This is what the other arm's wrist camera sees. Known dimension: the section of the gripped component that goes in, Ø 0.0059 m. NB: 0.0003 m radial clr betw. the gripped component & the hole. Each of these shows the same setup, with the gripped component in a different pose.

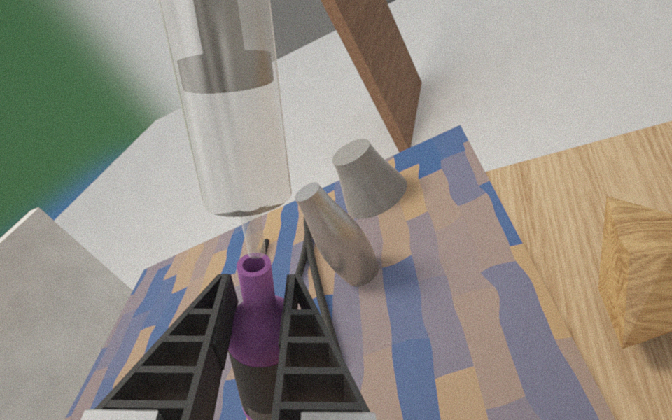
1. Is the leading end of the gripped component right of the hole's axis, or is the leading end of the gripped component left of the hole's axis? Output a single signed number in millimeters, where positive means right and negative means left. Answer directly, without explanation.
1
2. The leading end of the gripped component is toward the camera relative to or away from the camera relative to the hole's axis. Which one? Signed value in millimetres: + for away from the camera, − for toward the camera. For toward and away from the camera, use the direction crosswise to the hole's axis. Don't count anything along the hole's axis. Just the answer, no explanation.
0
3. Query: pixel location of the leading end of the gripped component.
[257, 253]
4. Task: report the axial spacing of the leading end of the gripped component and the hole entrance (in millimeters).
4 mm

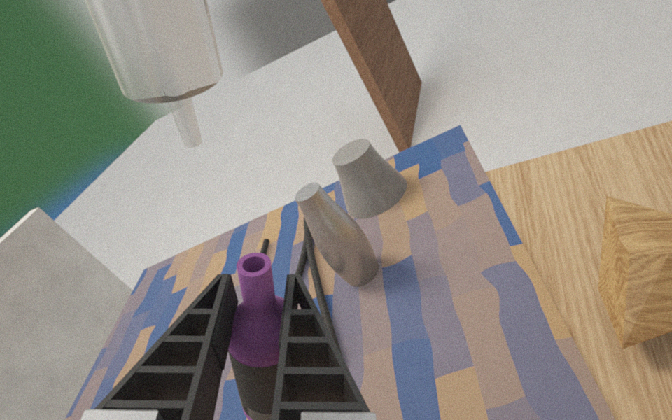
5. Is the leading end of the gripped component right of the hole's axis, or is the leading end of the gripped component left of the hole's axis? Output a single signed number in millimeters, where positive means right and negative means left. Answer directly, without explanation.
-10
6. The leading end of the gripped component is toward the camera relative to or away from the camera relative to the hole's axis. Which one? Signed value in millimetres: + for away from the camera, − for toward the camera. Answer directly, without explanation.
16
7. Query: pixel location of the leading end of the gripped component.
[193, 142]
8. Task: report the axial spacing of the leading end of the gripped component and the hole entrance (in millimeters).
33 mm

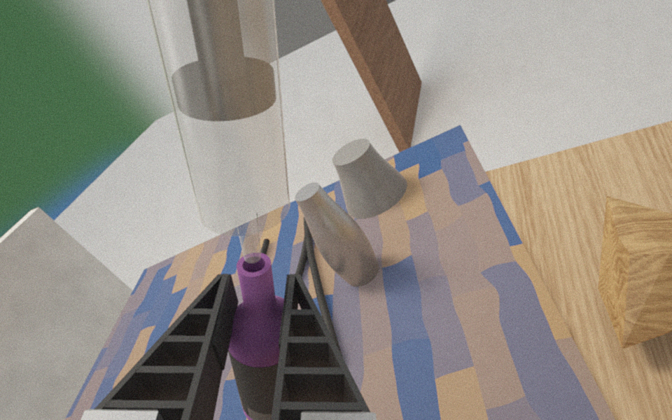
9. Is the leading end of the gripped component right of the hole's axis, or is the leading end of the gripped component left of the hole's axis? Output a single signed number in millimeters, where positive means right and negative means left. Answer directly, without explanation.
0
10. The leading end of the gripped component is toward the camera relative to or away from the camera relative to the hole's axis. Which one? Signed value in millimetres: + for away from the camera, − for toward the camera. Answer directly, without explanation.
0
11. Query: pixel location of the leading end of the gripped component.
[252, 257]
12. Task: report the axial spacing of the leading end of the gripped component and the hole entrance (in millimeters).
3 mm

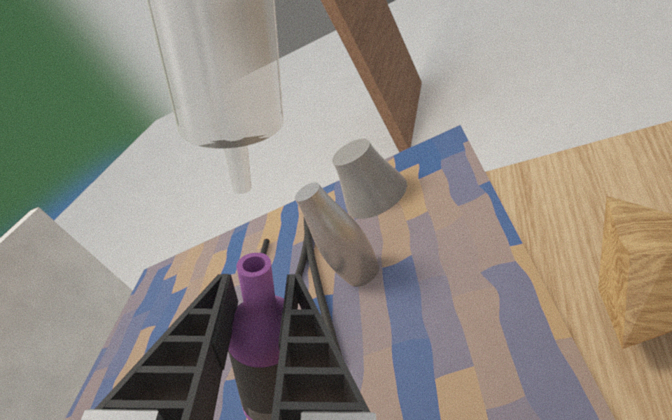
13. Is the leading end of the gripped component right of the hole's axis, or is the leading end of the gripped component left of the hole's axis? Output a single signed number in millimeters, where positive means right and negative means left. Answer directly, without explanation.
0
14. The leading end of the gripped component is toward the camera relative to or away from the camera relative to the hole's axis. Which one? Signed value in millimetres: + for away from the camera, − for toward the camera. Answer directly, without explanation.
0
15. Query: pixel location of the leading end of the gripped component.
[242, 188]
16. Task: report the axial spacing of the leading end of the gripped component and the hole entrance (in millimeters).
27 mm

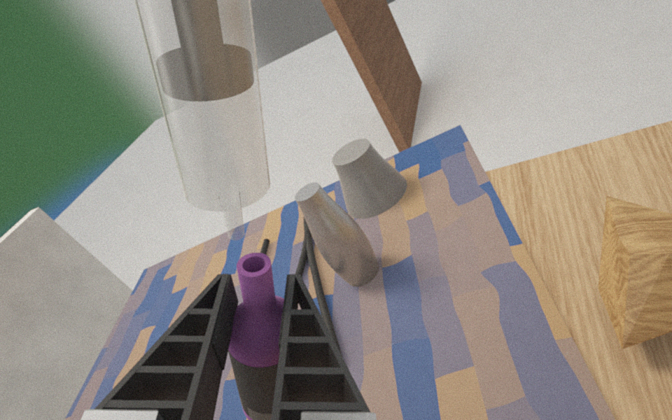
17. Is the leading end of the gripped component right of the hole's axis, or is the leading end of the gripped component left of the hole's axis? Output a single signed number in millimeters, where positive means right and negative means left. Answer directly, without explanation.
-3
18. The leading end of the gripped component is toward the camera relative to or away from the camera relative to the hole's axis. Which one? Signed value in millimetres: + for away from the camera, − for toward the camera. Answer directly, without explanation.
11
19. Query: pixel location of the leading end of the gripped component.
[236, 235]
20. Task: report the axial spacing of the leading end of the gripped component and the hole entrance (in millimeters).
3 mm

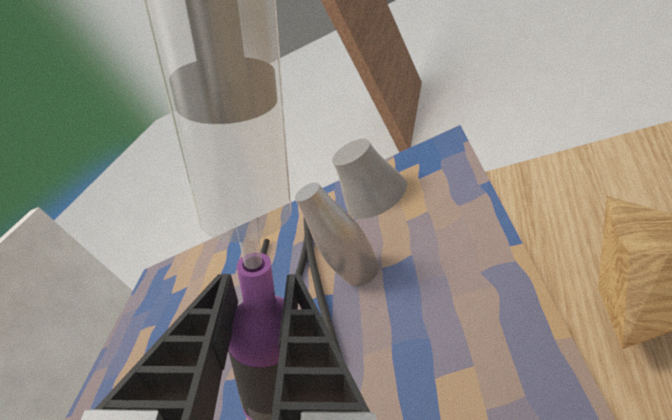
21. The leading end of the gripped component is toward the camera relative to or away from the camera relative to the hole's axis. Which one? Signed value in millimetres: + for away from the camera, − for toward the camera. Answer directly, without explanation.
-3
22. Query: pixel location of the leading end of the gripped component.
[253, 262]
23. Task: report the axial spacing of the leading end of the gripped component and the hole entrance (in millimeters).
4 mm

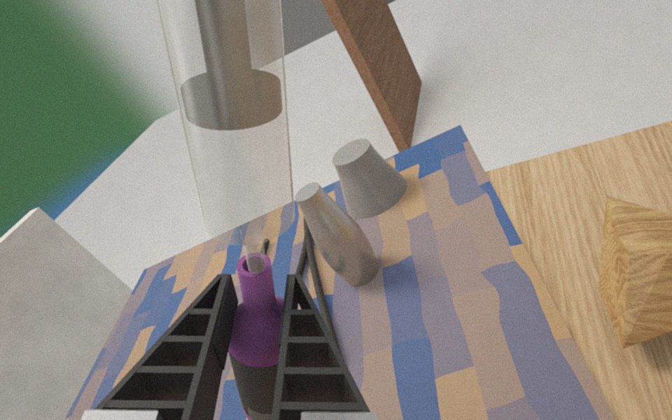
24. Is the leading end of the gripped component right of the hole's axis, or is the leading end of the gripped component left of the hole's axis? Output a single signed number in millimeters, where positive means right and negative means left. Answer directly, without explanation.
1
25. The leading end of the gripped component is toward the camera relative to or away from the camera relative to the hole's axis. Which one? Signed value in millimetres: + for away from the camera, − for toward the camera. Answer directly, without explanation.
-2
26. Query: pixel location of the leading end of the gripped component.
[256, 268]
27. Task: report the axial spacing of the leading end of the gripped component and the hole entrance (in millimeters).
0 mm

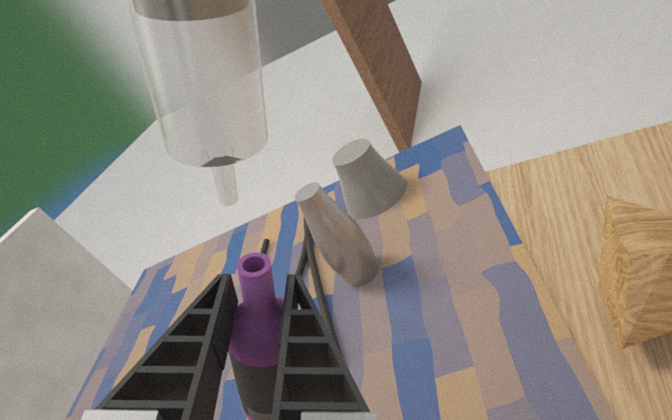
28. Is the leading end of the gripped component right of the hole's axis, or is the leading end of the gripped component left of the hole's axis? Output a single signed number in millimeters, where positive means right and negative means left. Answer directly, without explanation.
-4
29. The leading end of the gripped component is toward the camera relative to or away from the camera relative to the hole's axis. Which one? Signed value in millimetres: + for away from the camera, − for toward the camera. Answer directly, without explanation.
2
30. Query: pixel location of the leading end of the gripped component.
[228, 200]
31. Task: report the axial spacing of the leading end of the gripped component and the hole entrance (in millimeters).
22 mm
